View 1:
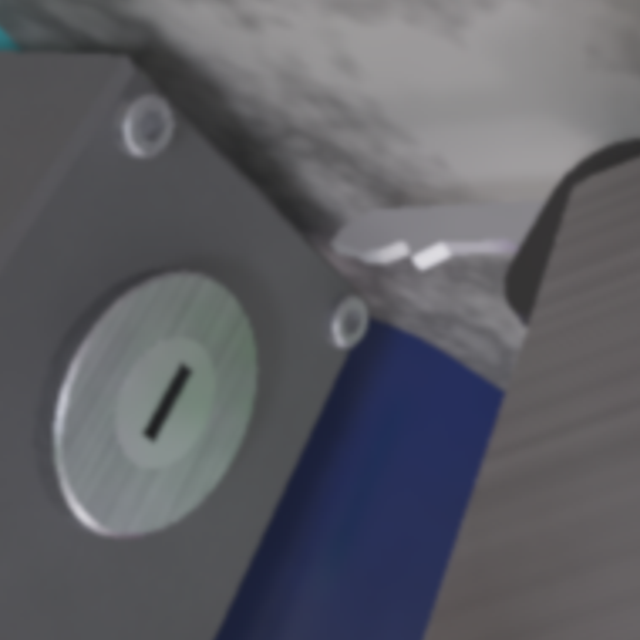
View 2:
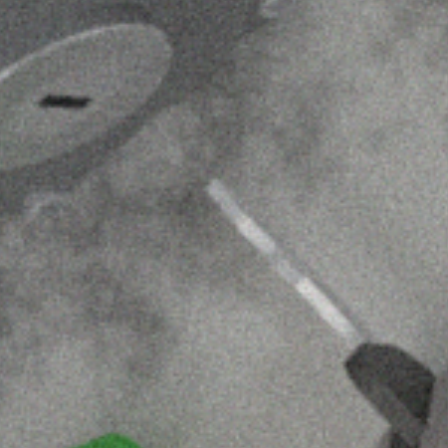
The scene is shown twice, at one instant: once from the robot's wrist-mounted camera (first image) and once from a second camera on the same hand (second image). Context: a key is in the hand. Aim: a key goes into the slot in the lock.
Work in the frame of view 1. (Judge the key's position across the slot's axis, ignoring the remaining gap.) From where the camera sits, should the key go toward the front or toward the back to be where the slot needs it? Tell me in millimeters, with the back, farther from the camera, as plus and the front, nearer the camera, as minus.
-9.5 mm
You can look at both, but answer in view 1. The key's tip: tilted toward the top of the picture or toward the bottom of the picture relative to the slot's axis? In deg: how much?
5 degrees down
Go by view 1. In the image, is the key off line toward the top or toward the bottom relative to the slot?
Toward the top
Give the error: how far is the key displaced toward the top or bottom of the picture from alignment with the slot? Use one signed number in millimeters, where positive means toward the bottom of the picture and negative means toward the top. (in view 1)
-20.3 mm
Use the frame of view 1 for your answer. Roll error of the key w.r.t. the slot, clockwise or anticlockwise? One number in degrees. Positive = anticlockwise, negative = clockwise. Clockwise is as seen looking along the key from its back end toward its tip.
-11
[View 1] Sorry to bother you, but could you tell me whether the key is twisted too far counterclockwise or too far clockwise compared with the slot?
Clockwise
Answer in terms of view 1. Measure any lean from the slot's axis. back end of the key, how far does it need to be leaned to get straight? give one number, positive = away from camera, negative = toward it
+11°
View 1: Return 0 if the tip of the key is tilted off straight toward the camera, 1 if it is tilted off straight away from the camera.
1
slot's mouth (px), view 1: (167, 401)
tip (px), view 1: (340, 241)
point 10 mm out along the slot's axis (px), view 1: (236, 415)
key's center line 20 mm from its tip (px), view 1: (464, 236)
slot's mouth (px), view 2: (65, 101)
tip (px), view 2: (214, 185)
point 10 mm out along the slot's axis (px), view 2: (106, 171)
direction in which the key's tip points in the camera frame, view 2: [-0.69, -0.69, 0.24]
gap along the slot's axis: 11.2 mm
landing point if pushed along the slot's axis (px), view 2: (171, 115)
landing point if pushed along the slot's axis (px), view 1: (267, 233)
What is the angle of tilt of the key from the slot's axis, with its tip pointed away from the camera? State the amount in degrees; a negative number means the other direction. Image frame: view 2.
6
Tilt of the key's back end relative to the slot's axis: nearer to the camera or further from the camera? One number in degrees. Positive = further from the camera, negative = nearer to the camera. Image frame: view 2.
-6
